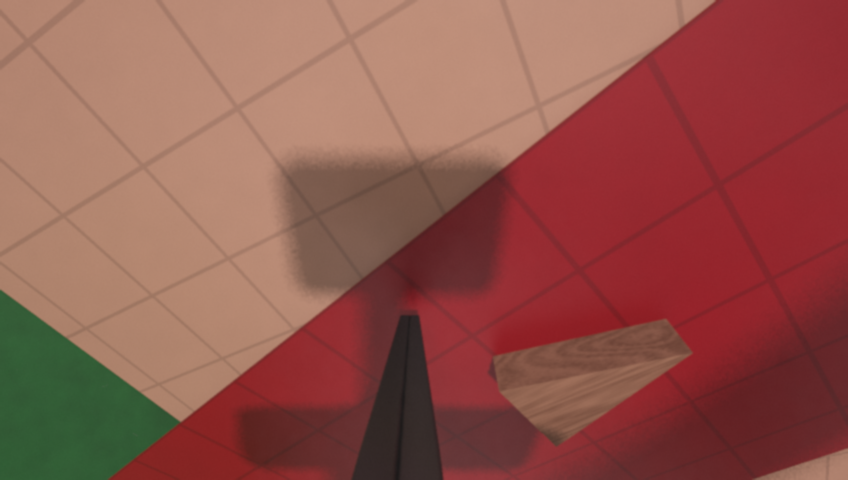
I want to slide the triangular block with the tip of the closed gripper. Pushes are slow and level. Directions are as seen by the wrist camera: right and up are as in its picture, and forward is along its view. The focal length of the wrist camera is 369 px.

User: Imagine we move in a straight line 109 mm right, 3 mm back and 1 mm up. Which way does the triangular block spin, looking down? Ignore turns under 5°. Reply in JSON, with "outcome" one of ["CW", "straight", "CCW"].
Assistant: {"outcome": "straight"}
